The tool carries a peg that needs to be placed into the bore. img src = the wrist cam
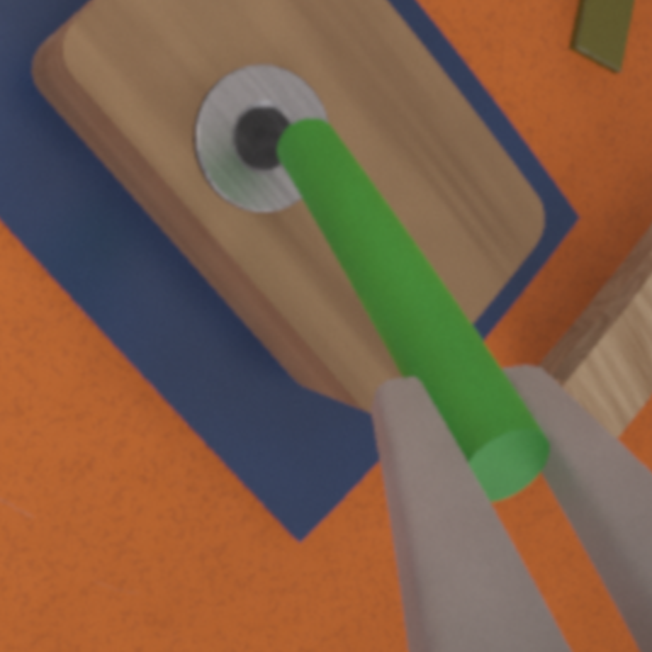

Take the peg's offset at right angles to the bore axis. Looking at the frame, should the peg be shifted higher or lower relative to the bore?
Higher
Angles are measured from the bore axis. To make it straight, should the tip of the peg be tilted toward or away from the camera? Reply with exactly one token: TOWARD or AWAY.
TOWARD
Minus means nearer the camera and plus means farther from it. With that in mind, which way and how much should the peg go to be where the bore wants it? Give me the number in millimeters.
-2.0 mm
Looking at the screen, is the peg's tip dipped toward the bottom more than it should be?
No
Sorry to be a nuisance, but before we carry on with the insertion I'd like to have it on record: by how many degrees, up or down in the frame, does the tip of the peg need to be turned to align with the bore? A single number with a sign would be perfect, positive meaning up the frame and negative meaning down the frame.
-27°
